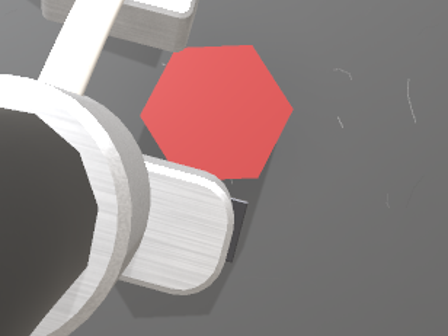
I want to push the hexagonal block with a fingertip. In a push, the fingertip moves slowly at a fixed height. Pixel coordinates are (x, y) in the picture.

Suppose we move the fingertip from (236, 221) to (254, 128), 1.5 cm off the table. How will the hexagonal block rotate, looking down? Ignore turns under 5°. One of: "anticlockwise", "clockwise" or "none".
anticlockwise

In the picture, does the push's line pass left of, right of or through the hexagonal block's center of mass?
Right of it

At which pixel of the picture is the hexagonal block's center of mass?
(216, 113)

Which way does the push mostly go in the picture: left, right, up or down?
up
